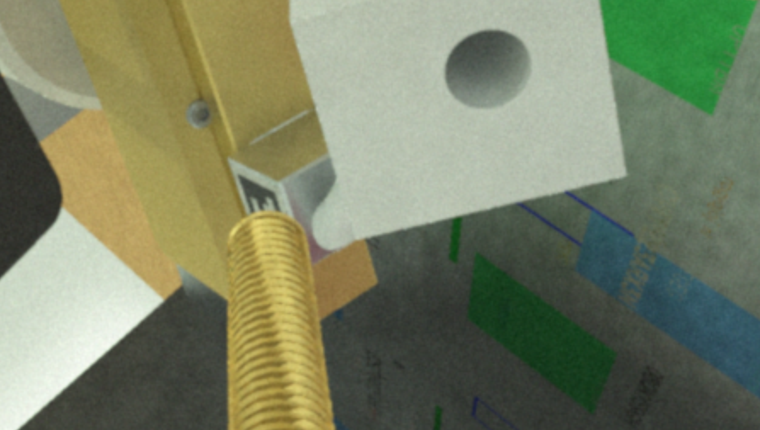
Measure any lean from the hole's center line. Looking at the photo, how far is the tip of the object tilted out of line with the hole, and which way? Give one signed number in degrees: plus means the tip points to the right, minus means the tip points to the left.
-3°
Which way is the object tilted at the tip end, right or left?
Left
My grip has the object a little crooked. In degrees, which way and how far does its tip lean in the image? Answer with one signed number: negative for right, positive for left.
3°
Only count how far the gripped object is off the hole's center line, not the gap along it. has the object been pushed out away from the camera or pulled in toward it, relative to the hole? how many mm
pushed out away from the camera, 5 mm
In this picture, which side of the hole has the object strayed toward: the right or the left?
It has strayed toward the left.
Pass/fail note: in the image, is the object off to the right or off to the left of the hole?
Off to the left
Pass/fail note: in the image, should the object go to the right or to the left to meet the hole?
To the right
